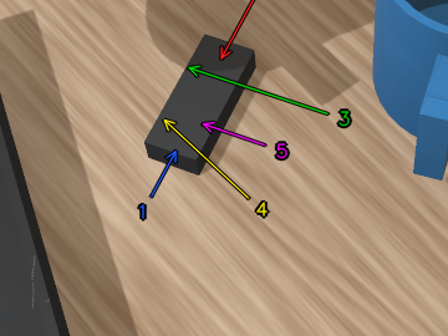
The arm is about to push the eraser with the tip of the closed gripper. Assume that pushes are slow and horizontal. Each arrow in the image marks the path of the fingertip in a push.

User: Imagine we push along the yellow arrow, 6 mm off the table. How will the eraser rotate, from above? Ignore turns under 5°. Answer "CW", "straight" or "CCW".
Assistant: CW
